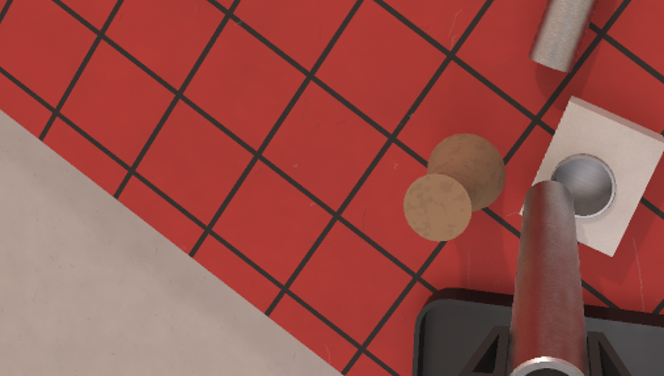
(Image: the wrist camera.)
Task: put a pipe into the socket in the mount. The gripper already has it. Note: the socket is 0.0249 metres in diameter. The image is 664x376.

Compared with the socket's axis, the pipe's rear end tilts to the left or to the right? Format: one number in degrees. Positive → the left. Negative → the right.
-6
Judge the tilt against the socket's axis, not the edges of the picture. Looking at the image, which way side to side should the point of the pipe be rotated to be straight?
Right
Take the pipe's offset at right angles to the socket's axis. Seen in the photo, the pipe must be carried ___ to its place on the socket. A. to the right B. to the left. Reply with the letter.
A
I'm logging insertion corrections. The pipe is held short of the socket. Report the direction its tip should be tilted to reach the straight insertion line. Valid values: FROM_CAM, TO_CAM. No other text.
FROM_CAM
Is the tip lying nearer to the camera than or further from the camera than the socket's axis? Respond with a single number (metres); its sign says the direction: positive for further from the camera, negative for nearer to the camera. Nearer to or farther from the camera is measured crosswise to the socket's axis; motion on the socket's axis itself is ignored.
0.0053
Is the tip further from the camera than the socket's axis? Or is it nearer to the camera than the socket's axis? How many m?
Further, 0.0053 m
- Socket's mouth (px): x=582, y=187
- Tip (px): x=548, y=203
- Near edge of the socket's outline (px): x=588, y=159
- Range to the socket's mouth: 26.2 cm
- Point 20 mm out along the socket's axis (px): x=580, y=202
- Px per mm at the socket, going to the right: 2.4
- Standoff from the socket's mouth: 0.0140 m
